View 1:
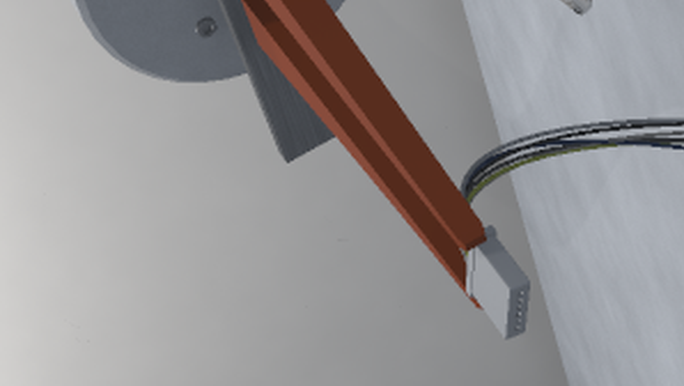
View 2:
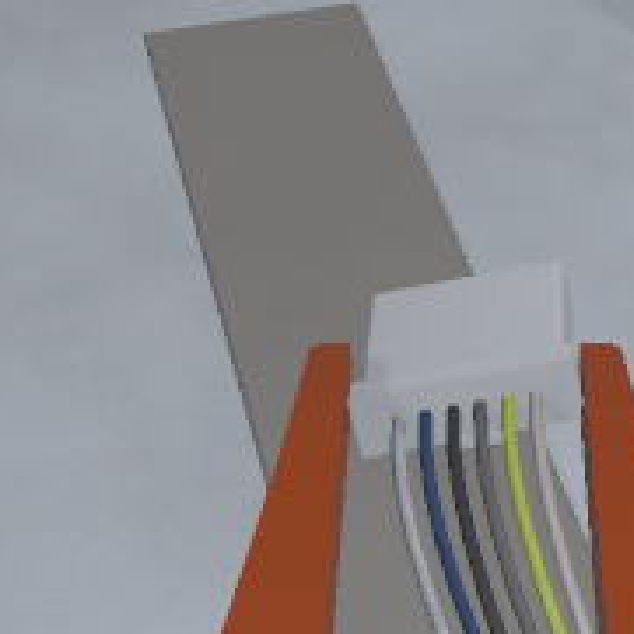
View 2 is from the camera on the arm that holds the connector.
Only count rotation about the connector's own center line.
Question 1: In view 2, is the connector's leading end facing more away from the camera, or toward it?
away

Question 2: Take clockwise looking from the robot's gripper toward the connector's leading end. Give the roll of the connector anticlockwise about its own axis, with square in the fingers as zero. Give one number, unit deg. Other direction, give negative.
13

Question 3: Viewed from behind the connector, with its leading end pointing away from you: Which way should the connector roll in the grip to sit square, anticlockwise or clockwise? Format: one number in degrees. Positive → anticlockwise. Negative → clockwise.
-13
